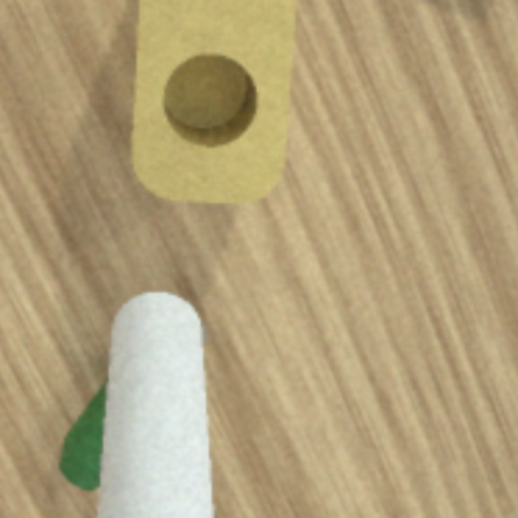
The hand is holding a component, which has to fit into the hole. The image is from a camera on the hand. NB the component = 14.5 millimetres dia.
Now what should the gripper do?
Swing the component's tail end 11° toward the top of the picture, pivoting on its tip. Move the component 10.2 mm right and 33.5 mm toward the top of the picture. Then slide it straight in.

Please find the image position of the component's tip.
(156, 332)

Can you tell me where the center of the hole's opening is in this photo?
(210, 100)

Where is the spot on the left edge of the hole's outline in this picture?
(163, 100)

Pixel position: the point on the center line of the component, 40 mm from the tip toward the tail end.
(155, 476)

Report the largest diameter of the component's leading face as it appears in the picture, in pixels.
89 px

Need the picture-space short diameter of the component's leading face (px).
78 px

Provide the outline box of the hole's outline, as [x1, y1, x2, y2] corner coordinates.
[163, 53, 257, 146]

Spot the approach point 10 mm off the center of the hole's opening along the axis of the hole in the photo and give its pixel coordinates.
(213, 106)

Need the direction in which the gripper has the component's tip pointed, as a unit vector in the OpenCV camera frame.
[0.01, -0.47, 0.88]

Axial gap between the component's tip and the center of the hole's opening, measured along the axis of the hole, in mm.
Unclear when looking along the axis: probably 34 to 56 mm. A side view would settle it.

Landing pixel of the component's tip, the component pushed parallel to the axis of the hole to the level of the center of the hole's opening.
(156, 272)
